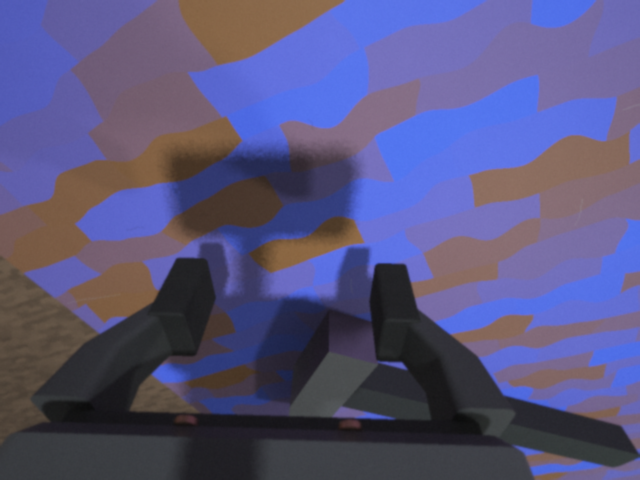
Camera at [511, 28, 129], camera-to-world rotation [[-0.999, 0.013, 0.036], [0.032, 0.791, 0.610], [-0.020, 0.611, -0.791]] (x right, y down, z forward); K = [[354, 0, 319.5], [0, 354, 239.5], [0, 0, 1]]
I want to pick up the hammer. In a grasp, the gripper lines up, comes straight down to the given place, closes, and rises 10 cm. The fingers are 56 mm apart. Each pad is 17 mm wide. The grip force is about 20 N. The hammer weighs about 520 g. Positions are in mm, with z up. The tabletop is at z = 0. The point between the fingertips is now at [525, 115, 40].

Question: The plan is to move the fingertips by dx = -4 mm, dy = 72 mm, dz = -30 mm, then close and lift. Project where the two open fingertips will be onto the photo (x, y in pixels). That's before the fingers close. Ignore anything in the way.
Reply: [263, 337] and [366, 340]

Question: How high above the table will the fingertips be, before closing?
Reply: 10 mm

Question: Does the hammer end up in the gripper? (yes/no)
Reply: no

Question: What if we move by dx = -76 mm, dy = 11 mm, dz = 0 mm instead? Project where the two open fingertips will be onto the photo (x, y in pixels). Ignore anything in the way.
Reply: [426, 298] and [581, 302]

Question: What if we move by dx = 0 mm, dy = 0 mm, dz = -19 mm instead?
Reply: [225, 245] and [366, 249]

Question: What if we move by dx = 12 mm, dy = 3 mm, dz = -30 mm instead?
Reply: [203, 236] and [334, 239]

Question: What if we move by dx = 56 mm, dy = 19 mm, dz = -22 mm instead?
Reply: [107, 277] and [235, 281]

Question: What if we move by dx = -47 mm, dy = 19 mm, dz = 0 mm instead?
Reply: [346, 315] and [493, 319]

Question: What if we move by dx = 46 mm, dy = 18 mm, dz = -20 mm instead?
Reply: [128, 277] and [258, 281]

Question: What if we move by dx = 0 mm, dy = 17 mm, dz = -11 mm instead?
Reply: [229, 290] and [367, 294]

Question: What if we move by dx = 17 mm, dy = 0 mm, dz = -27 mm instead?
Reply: [188, 233] and [323, 237]
